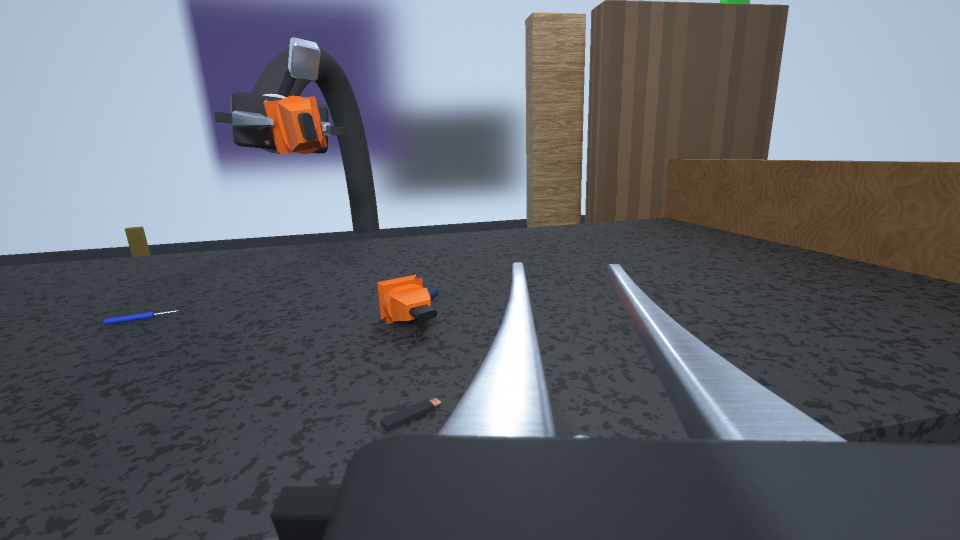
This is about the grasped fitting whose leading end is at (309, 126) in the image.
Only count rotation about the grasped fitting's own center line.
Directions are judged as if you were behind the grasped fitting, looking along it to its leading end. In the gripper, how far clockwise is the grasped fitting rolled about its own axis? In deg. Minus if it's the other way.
15
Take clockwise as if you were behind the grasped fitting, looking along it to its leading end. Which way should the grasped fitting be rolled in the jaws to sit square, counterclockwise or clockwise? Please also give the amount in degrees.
15° counterclockwise
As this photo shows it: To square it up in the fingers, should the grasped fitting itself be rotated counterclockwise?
No
